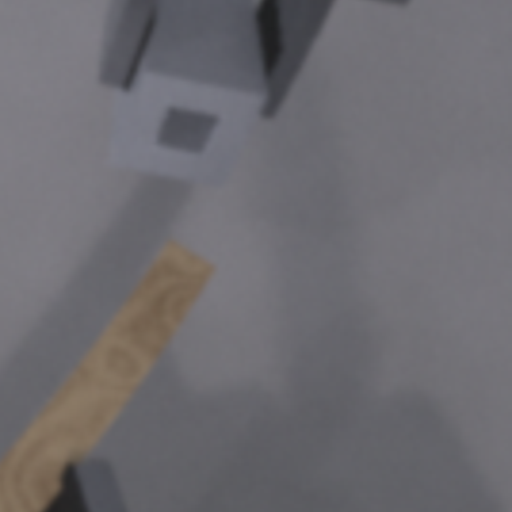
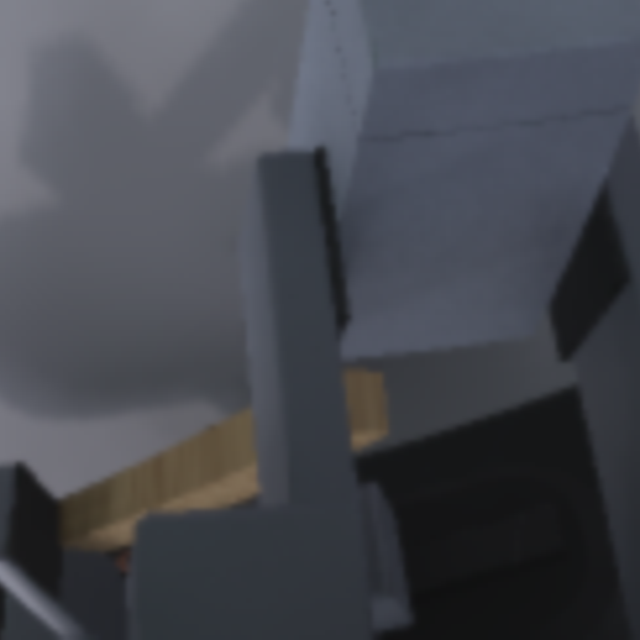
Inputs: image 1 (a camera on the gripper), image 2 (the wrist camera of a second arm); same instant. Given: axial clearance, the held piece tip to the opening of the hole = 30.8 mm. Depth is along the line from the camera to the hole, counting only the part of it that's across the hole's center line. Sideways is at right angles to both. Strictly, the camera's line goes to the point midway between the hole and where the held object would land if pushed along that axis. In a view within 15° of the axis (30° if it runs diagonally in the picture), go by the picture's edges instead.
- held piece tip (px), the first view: (185, 267)
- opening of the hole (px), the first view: (186, 132)
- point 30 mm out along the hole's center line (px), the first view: (185, 267)
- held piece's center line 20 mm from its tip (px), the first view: (116, 366)
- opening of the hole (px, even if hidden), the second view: (402, 261)
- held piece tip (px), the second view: (355, 400)
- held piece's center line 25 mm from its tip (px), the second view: (245, 455)
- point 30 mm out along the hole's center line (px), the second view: (359, 391)
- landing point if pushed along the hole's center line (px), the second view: (399, 268)
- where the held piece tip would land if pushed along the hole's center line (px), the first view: (186, 128)
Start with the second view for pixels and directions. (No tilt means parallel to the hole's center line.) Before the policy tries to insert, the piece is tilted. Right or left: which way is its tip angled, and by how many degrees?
Right, 26.6 degrees
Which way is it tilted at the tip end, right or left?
right
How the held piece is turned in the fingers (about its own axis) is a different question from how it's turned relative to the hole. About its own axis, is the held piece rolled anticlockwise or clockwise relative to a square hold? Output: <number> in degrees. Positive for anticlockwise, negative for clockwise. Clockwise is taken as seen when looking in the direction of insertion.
9.6
